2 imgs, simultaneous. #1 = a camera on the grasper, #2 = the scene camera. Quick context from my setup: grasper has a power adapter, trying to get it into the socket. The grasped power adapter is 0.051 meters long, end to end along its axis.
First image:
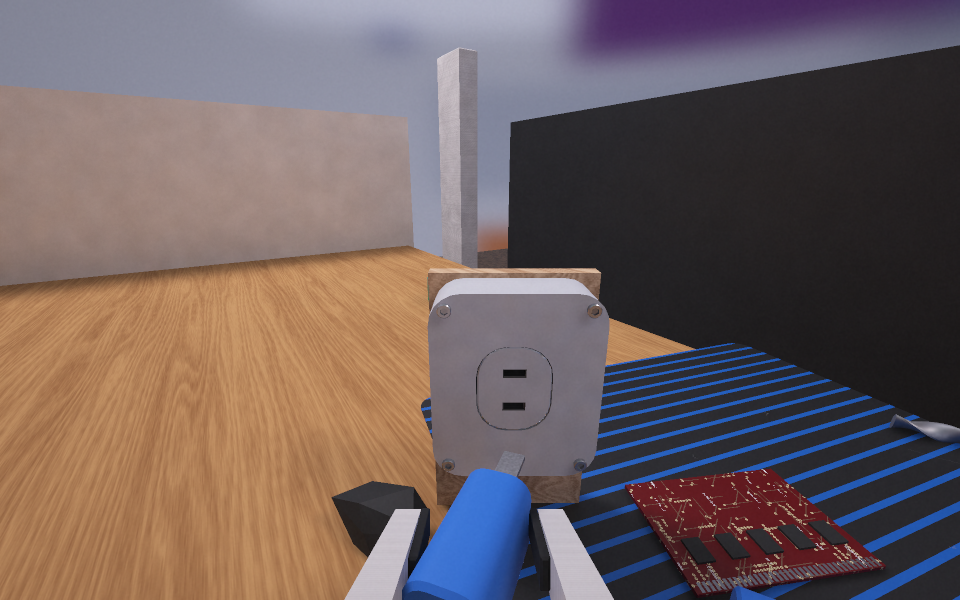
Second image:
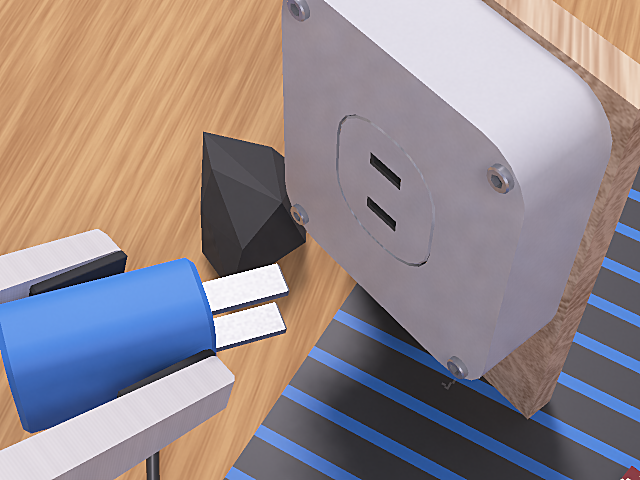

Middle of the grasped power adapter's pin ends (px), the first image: (514, 473)
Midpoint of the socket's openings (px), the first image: (514, 390)
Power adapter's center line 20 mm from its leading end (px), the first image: (493, 522)
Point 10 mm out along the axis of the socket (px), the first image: (516, 406)
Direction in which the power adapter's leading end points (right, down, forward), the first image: [0.35, -0.23, 0.91]
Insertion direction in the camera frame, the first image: [0.00, -0.31, 0.95]
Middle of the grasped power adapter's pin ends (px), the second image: (283, 298)
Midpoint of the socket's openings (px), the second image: (383, 193)
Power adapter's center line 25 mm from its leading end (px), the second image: (151, 333)
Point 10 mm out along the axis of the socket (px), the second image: (341, 221)
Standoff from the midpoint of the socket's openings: 22.4 mm
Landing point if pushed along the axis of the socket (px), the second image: (373, 235)
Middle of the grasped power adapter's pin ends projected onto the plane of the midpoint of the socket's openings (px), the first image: (508, 427)
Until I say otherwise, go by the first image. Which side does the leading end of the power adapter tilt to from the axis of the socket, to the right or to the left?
Right
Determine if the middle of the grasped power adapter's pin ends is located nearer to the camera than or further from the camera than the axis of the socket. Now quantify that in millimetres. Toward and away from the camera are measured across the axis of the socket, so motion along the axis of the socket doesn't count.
14.5 mm further
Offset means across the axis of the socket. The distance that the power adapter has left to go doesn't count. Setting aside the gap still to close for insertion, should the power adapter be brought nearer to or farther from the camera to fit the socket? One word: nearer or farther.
nearer
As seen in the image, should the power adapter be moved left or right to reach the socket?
Right
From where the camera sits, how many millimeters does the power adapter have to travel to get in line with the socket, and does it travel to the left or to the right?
3.6 mm, to the right
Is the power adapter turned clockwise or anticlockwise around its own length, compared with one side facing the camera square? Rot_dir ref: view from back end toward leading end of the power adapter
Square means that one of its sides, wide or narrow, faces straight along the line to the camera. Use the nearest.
Anticlockwise
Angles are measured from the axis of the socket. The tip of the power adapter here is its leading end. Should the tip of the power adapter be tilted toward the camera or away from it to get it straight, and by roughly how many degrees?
Toward the camera, 6°
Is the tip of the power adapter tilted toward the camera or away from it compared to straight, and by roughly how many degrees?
Away from the camera, 6°
